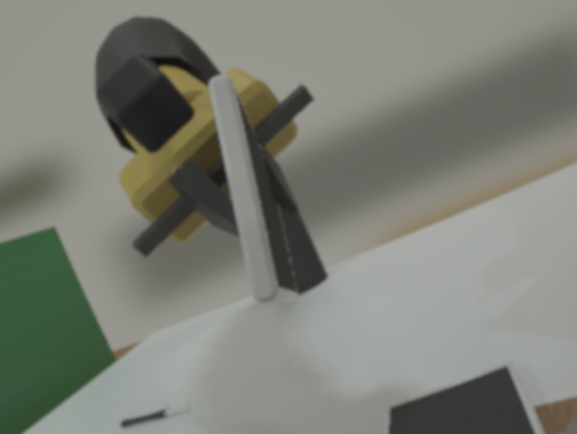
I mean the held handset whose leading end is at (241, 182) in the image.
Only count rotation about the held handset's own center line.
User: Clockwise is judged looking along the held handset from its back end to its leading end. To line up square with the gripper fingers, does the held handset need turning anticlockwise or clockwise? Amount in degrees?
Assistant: clockwise, 31 deg
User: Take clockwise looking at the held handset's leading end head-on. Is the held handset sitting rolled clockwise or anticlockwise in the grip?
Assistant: clockwise
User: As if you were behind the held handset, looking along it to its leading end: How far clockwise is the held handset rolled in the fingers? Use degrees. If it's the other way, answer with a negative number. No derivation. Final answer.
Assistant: -31
